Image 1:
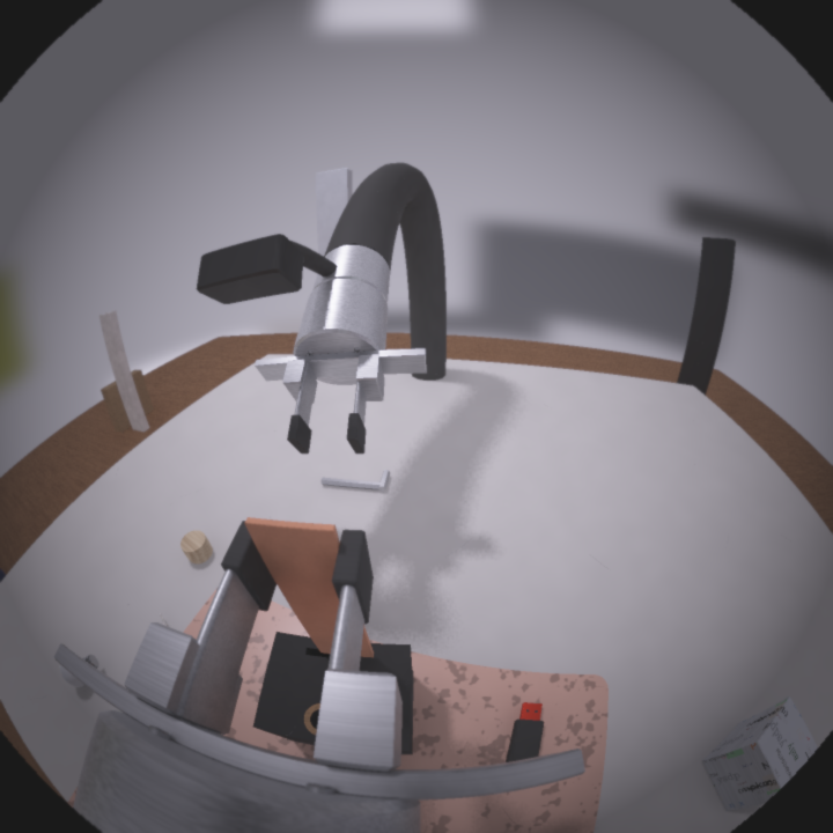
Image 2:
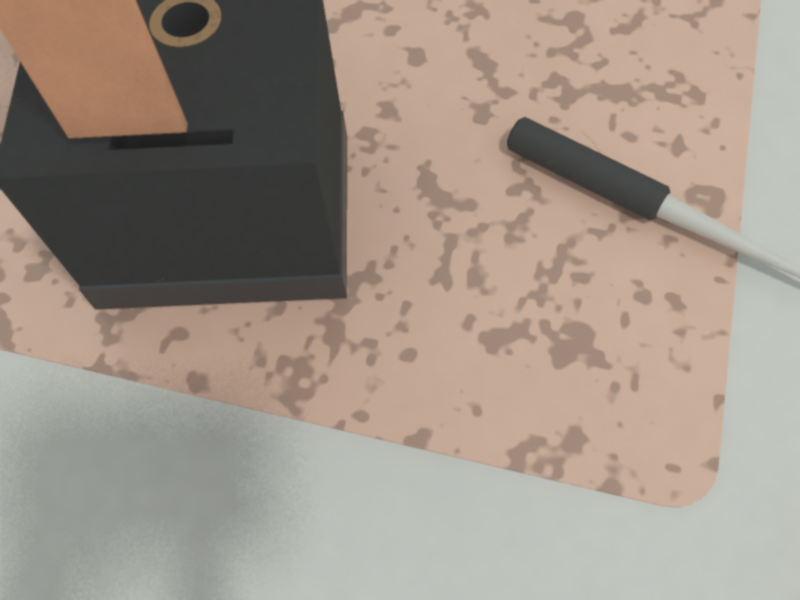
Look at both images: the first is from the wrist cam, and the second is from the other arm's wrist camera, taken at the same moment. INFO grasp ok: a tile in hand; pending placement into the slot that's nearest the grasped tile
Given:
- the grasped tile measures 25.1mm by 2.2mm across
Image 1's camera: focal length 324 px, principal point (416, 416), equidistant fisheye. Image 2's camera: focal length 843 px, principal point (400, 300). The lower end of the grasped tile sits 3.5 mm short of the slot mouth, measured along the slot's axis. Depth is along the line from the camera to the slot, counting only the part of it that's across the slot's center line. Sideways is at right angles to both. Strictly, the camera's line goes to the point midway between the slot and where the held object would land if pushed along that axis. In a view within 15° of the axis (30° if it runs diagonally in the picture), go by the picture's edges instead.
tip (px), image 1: (347, 653)
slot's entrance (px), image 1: (332, 654)
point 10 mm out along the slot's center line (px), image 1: (327, 647)
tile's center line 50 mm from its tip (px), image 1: (323, 607)
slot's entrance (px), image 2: (170, 138)
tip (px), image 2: (128, 131)
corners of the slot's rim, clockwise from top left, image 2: (110, 134), (233, 128), (231, 142), (108, 149)
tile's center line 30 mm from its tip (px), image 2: (72, 25)
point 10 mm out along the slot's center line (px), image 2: (156, 108)
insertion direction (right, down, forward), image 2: [0.05, 0.46, 0.89]
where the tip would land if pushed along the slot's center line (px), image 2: (133, 141)
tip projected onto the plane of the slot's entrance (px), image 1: (348, 655)
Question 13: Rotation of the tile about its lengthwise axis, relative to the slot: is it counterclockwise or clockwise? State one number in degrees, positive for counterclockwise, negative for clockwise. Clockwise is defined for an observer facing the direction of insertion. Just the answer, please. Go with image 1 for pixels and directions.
0
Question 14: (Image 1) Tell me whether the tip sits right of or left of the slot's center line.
right
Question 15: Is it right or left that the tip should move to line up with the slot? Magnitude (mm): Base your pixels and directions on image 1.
left, 6.7 mm
